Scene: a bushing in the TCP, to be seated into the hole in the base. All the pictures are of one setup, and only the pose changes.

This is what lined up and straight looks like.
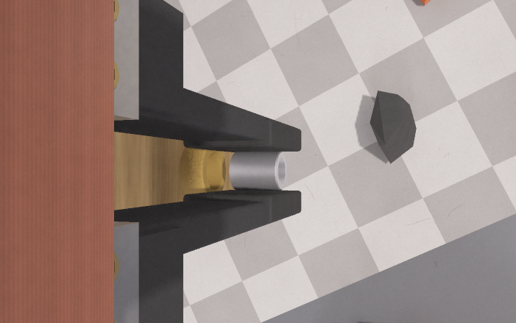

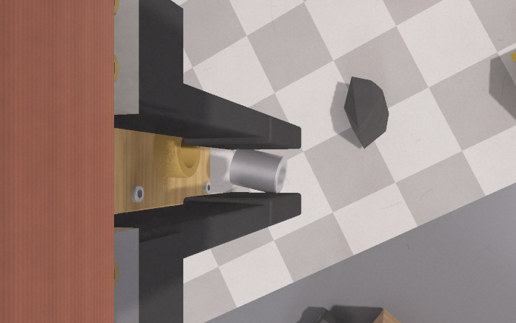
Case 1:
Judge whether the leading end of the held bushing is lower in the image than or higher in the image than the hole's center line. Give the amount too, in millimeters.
lower, 5.7 mm

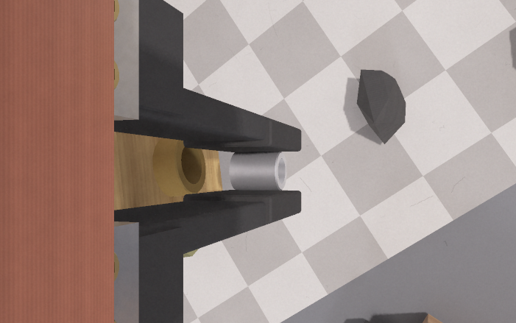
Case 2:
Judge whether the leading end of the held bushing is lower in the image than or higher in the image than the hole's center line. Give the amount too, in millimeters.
lower, 4.2 mm

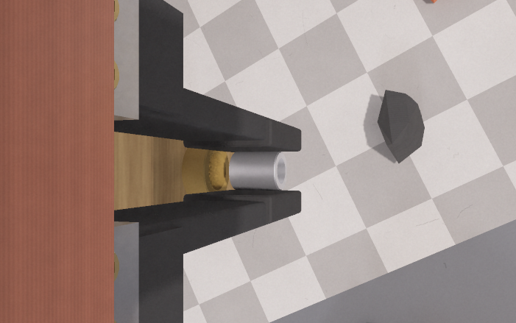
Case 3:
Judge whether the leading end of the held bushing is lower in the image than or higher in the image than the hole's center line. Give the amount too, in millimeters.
0.0 mm

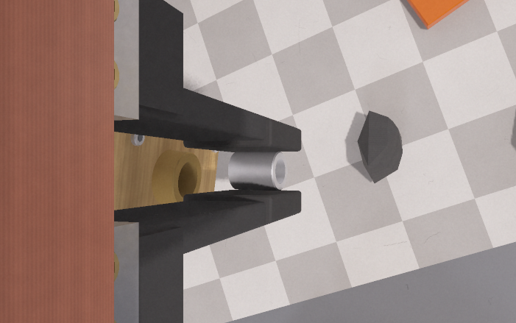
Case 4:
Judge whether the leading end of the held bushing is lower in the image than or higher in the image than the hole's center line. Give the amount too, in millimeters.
higher, 5.4 mm

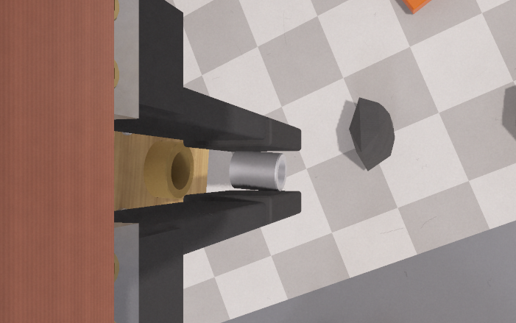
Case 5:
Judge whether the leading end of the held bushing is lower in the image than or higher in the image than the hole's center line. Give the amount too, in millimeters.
higher, 1.8 mm

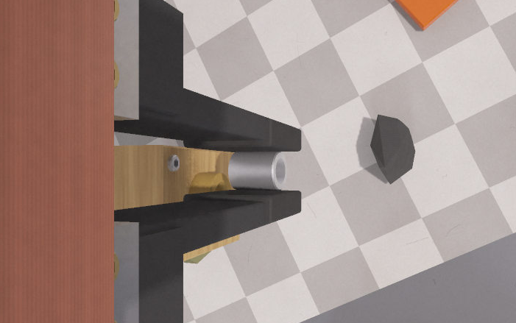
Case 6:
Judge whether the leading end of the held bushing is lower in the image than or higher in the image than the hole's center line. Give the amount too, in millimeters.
higher, 10.1 mm

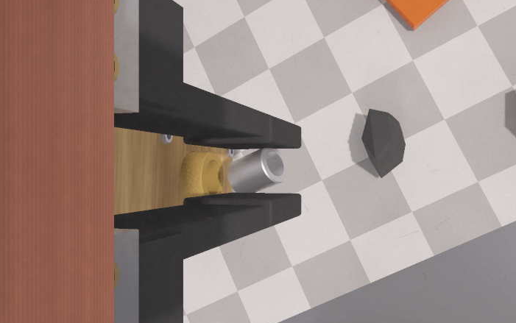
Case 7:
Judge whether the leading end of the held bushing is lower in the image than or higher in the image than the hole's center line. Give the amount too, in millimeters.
lower, 0.1 mm
